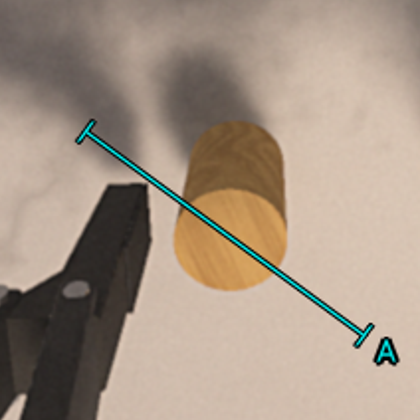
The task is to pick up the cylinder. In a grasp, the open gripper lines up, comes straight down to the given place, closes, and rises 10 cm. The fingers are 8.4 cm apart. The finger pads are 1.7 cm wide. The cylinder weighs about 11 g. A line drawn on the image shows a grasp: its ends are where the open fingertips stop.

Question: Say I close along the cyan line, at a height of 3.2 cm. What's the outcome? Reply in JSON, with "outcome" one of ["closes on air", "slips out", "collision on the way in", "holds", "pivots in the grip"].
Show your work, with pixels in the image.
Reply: Open fingertips: (85, 131) and (364, 335)
Way in: clear.
The fingers overlap it by 0.3 cm from their tips.
Width at the pads: 2.5 cm
Once gripped, the pads press on it head-on.
Weight: about 11 g
Center of mass: (233, 199), 0.1 cm horizontally from the middle of where it's gripped
The pads can hold that.
Answer: {"outcome": "holds"}
